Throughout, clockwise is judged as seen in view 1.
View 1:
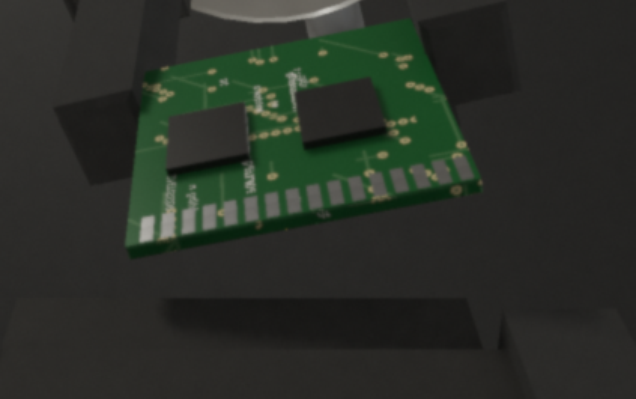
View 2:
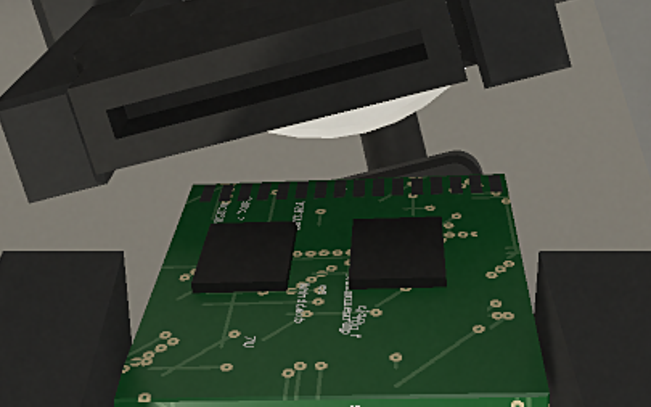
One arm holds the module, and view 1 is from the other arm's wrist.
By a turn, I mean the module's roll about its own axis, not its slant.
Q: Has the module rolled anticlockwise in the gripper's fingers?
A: no
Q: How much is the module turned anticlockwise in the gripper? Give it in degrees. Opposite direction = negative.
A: -4
